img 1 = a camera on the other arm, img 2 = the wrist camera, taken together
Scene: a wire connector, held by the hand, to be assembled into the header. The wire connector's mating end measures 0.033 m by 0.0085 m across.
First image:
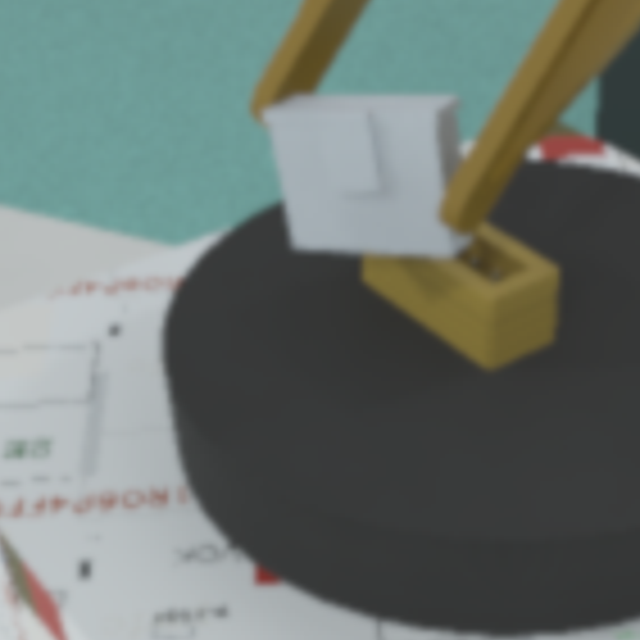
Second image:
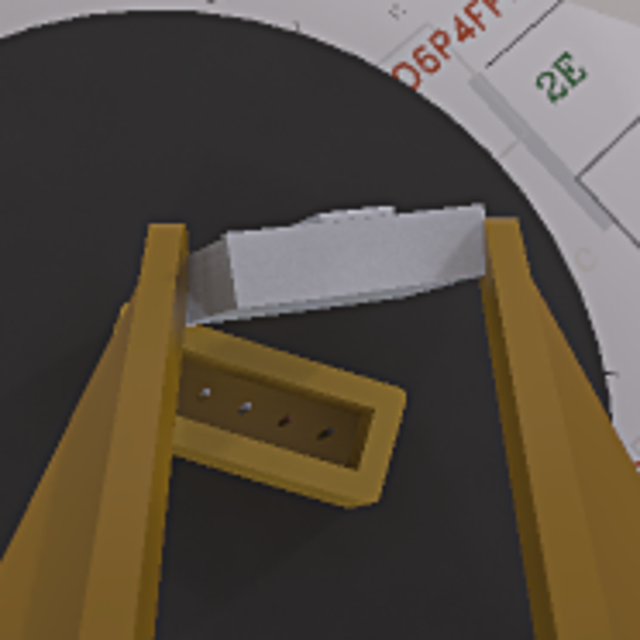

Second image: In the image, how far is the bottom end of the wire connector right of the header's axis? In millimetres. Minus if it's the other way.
4
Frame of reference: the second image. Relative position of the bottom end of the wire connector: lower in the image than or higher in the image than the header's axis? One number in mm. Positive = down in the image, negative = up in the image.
-17
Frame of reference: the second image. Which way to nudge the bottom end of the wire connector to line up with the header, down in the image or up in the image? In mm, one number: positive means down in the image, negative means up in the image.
17
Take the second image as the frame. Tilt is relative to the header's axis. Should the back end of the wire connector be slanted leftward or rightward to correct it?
It should be slanted leftward.
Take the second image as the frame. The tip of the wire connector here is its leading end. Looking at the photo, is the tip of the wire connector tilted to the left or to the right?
To the left.
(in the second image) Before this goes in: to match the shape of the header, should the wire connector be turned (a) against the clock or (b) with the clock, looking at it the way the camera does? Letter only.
b
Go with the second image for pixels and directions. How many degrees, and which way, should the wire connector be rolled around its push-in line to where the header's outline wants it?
27° clockwise.
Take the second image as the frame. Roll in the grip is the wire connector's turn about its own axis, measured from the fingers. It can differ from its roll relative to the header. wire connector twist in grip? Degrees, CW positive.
-9°
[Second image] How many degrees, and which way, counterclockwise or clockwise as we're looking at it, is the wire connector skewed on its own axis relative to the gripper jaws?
9 degrees counterclockwise
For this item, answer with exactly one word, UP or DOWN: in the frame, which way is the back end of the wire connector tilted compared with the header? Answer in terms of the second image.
DOWN
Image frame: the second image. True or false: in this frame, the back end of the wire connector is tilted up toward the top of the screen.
False
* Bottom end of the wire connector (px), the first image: (382, 244)
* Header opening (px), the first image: (456, 239)
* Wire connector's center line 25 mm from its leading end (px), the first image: (359, 108)
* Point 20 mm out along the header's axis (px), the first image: (456, 142)
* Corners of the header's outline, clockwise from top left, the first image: (384, 213), (422, 199), (531, 268), (493, 284)
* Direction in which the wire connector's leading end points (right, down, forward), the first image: [0.13, 0.84, 0.52]
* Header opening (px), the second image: (250, 404)
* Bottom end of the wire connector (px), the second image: (290, 281)
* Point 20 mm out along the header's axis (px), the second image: (272, 387)
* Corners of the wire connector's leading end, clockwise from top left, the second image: (170, 263), (394, 237), (404, 296), (180, 326)
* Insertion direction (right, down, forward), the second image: [-0.22, 0.39, 0.89]
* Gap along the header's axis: 5 mm
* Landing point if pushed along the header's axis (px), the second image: (284, 287)
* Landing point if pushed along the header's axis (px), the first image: (383, 269)
